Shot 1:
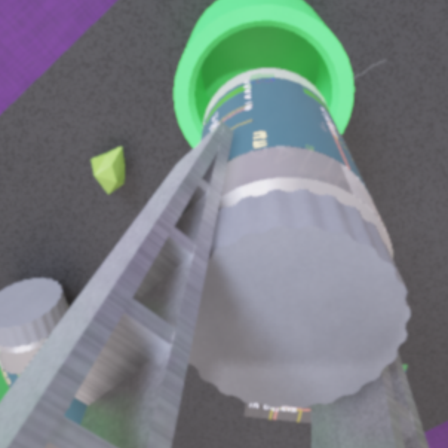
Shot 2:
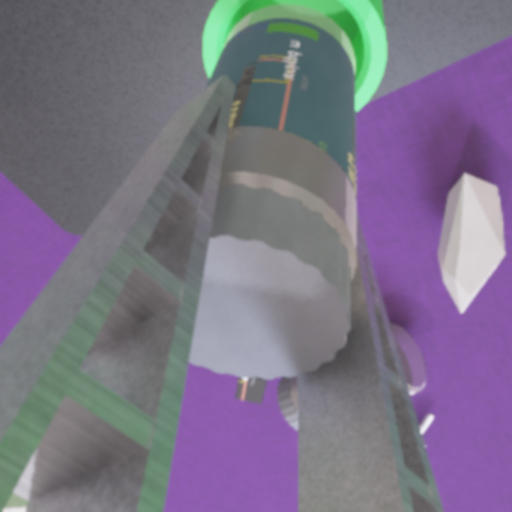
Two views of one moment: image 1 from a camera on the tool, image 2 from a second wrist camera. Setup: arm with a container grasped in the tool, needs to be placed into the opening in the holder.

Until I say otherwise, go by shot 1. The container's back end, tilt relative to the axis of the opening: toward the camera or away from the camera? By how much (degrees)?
0.0°
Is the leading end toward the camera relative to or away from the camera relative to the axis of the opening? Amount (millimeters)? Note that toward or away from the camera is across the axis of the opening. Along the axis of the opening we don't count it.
5.3 mm away
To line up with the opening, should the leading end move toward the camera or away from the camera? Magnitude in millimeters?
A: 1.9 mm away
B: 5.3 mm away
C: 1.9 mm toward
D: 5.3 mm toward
D
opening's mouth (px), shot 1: [263, 98]
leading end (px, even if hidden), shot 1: [266, 130]
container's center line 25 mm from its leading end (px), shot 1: [270, 162]
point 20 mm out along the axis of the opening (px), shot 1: [266, 118]
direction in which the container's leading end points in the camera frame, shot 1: [0.01, -0.46, 0.89]
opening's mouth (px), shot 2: [291, 57]
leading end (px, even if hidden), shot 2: [287, 65]
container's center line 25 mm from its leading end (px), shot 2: [278, 109]
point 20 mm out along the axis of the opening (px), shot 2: [285, 87]
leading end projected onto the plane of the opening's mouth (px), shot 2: [292, 42]
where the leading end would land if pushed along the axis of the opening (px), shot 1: [264, 113]
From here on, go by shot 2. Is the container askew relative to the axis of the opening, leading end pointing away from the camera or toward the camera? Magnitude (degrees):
0.0°
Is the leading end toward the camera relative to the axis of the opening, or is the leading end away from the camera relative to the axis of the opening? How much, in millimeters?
5.2 mm toward
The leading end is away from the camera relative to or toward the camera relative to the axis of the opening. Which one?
toward
